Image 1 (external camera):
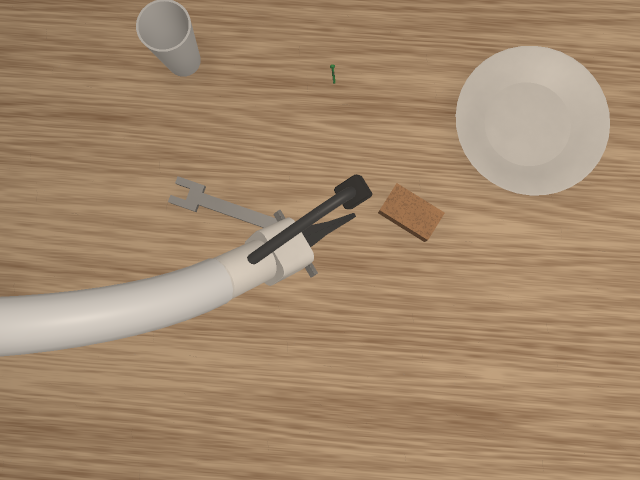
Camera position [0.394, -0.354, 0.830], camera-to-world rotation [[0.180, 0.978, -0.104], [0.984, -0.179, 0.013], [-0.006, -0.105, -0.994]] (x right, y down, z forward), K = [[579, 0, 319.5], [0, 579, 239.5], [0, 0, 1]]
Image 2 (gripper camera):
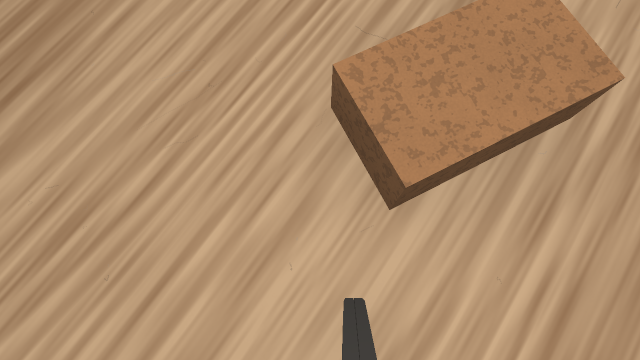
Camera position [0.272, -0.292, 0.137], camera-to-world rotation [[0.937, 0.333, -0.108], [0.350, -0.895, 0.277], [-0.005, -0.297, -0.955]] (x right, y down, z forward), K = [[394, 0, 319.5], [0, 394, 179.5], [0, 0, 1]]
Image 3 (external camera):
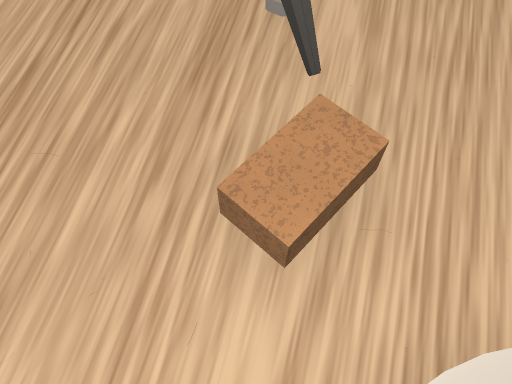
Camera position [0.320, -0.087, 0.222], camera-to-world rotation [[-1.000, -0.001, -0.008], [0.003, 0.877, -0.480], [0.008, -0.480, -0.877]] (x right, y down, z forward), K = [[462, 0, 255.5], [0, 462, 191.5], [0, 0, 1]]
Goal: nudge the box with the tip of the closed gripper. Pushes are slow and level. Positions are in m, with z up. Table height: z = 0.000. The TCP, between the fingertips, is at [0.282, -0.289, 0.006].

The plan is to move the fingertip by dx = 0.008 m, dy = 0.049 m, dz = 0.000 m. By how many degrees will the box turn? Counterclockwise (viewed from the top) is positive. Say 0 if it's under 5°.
-8

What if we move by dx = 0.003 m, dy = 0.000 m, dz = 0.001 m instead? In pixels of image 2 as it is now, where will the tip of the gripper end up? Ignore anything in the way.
[362, 306]

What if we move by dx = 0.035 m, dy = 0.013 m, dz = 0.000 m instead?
[472, 302]
